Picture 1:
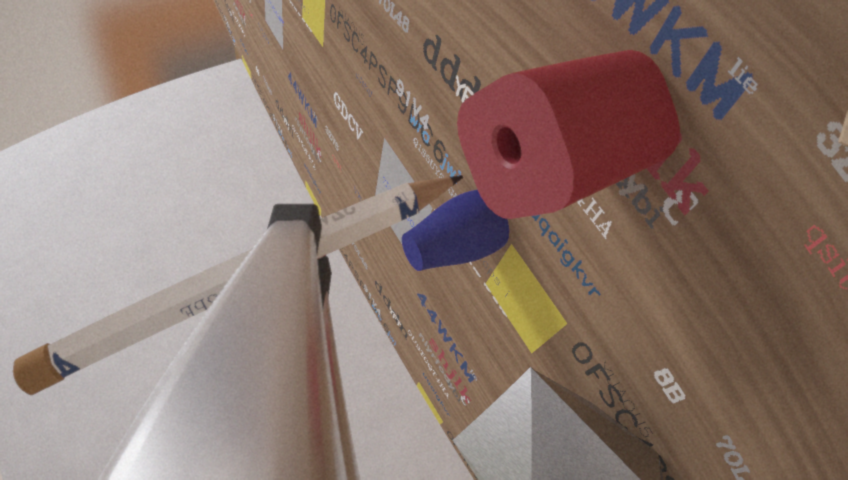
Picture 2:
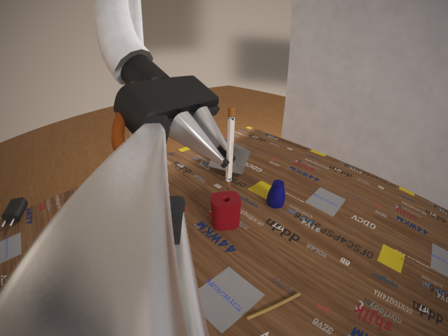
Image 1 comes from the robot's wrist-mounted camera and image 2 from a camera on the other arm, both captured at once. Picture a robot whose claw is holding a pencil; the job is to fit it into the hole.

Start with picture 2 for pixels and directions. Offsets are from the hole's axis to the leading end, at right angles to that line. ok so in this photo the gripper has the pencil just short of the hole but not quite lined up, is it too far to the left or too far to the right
too far to the right

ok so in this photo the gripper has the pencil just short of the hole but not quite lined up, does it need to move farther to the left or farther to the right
farther to the left

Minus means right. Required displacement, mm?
1.8 mm

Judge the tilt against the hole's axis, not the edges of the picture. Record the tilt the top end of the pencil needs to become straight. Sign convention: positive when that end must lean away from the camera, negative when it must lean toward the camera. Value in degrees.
-2°

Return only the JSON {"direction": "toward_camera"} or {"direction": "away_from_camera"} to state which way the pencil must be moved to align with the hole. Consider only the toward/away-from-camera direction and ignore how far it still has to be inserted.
{"direction": "toward_camera"}

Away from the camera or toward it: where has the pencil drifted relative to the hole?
Away from it

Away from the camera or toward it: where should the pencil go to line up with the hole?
Toward it
